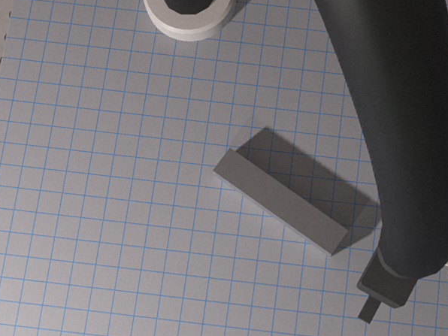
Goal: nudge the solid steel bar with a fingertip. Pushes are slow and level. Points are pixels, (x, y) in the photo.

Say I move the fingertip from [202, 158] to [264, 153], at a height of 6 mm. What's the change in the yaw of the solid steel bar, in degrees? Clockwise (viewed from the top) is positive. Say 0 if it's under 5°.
22
